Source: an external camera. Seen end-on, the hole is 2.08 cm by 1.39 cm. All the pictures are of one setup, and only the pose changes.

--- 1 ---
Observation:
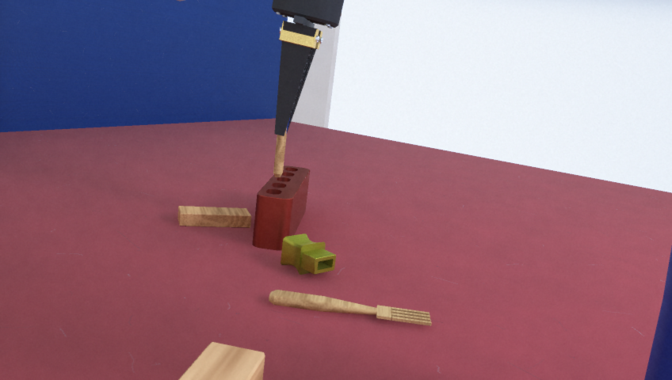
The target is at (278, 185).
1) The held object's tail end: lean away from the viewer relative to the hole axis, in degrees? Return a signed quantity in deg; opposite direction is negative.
0
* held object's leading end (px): (277, 176)
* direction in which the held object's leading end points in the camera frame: [-0.12, 0.97, 0.22]

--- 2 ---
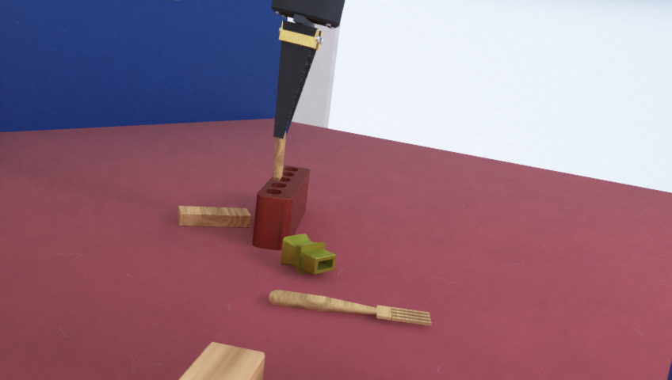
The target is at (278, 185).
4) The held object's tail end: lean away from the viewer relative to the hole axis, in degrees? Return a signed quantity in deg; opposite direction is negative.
-3
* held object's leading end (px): (277, 179)
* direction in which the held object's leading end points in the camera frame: [-0.11, 0.96, 0.26]
